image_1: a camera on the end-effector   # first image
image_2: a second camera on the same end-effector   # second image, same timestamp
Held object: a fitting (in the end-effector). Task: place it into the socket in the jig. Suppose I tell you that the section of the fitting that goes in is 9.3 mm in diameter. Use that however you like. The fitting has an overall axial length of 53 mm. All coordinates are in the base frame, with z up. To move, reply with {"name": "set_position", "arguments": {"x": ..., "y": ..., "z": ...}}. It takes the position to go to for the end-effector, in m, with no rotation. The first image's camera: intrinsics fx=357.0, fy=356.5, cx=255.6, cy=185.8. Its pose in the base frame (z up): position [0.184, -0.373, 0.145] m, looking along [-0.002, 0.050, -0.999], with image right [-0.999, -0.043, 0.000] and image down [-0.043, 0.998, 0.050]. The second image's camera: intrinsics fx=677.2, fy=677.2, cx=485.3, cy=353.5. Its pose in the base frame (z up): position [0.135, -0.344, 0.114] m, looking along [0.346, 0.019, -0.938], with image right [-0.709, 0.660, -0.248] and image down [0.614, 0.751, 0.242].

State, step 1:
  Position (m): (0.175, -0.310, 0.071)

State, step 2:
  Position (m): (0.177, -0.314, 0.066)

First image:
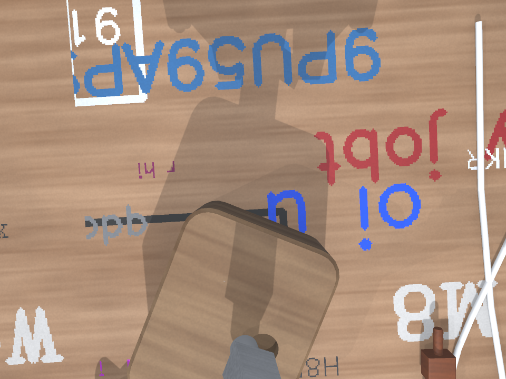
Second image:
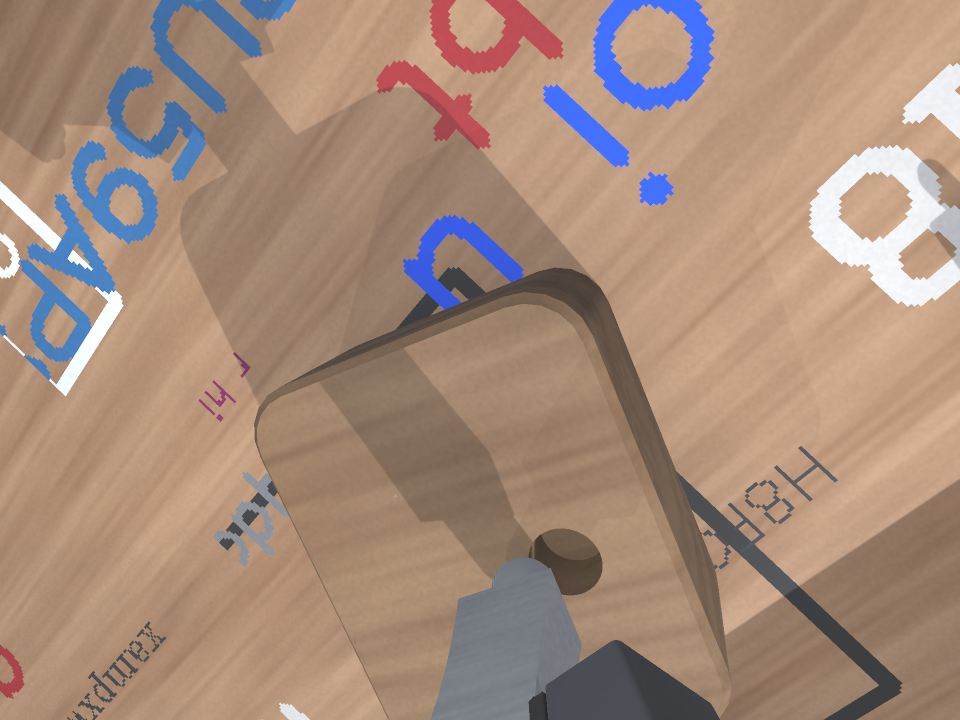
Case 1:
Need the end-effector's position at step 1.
(0.175, -0.310, 0.071)
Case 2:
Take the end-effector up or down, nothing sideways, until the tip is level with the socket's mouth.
{"name": "set_position", "arguments": {"x": 0.177, "y": -0.314, "z": 0.064}}
